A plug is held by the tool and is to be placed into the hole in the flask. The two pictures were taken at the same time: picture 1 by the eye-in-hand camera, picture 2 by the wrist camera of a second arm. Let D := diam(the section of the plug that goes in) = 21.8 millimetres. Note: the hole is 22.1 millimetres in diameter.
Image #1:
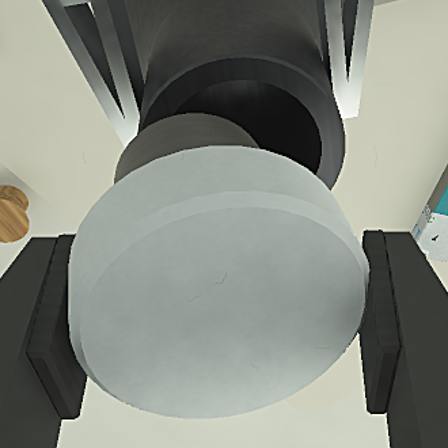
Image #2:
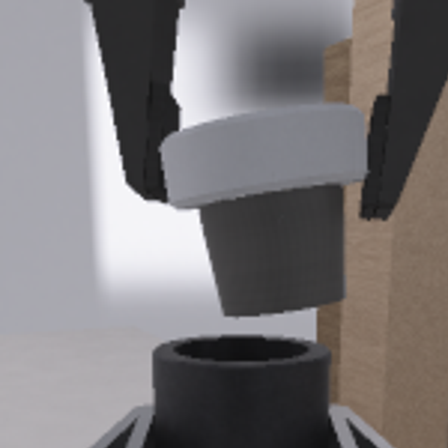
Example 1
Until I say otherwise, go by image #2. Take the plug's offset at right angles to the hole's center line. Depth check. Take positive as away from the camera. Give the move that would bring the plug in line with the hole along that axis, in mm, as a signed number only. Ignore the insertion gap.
+1.2
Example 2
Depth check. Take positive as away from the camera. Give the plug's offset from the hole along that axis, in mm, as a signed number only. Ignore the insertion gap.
-1.2
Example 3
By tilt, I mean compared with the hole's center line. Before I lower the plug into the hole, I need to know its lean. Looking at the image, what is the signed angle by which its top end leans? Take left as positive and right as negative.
9°
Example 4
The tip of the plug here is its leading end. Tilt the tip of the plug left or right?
Left
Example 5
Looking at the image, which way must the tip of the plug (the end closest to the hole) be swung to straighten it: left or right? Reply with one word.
left
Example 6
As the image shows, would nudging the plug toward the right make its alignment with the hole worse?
Yes
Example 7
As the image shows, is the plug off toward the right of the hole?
Yes
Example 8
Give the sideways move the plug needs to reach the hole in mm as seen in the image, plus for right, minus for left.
-6.8 mm
